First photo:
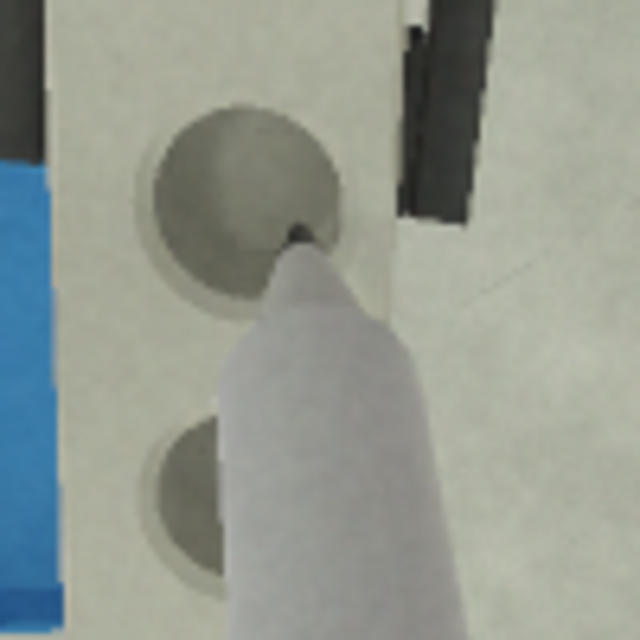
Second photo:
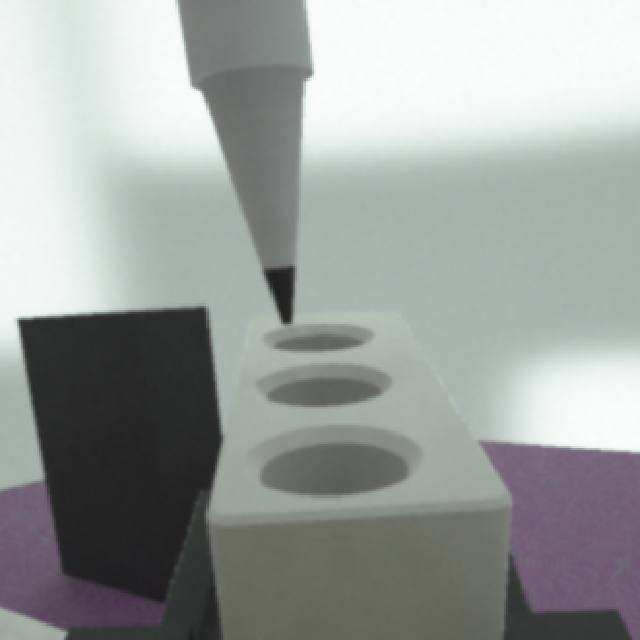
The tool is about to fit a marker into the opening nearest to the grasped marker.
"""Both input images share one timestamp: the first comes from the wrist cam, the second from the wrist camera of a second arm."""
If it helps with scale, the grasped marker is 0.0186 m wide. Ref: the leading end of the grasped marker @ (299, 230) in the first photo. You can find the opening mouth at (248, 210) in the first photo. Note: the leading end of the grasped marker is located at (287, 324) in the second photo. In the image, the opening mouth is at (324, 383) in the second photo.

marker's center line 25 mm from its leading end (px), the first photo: (313, 345)
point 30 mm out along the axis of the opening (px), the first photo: (236, 297)
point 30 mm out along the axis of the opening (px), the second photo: (314, 195)
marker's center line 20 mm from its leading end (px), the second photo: (268, 193)
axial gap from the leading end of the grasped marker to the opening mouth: 10.6 mm
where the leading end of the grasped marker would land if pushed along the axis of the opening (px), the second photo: (291, 387)
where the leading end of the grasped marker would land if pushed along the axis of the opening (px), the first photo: (301, 202)
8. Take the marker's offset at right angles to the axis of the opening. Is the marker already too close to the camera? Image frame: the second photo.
Yes
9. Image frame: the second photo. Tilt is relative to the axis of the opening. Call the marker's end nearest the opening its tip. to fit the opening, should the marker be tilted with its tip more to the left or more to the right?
left
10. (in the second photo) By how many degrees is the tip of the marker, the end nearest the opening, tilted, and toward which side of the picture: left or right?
4.3° to the right
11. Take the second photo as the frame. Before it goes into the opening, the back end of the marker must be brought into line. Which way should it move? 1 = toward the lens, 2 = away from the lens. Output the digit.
1
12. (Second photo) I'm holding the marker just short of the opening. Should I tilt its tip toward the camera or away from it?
Away from the camera.
